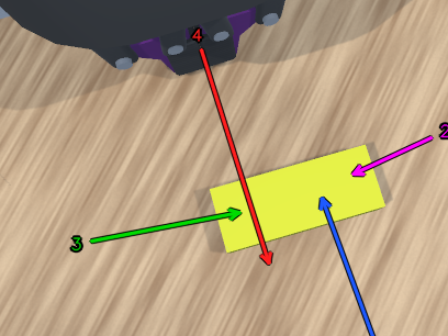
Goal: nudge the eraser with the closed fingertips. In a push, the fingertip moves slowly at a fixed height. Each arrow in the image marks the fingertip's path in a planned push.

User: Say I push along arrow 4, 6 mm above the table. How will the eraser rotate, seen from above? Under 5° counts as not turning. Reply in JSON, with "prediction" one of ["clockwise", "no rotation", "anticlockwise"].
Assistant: {"prediction": "anticlockwise"}
